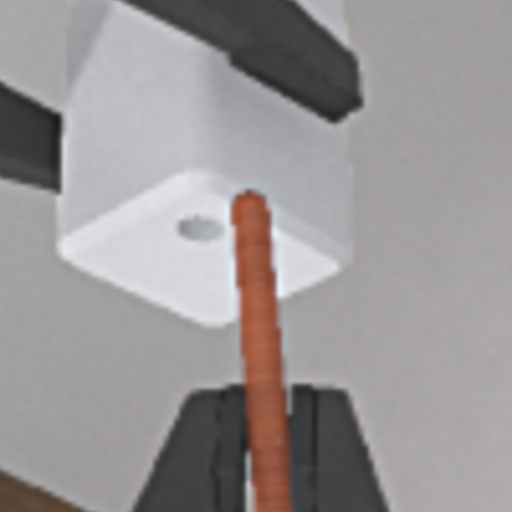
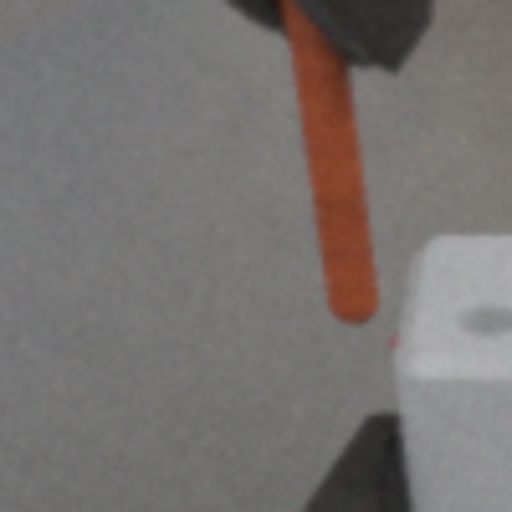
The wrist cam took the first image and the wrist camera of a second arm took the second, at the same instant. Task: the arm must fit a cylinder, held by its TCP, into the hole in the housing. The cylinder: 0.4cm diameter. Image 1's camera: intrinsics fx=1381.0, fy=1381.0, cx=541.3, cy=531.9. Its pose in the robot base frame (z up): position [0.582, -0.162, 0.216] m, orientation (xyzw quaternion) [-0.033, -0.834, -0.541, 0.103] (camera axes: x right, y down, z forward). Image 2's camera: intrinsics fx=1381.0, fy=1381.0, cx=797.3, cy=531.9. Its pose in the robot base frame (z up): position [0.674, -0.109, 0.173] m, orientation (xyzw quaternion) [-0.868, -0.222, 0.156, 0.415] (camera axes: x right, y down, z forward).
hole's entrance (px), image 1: (200, 229)
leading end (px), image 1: (248, 193)
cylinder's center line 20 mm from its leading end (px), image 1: (263, 369)
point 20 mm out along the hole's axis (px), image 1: (199, 394)
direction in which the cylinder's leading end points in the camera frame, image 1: [-0.13, -0.95, 0.27]
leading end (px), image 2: (356, 323)
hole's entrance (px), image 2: (489, 320)
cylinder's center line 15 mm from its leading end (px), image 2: (331, 143)
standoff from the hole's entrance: 1.3 mm
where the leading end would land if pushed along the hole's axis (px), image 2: (358, 337)
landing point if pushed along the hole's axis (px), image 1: (248, 182)
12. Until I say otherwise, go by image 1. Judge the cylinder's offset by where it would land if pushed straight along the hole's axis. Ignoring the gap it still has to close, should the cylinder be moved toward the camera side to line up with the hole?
No
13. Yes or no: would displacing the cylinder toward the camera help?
No
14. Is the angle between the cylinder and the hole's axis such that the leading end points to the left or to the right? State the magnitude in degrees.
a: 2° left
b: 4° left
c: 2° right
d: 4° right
b
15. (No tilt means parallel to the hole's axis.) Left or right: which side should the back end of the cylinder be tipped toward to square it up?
Left
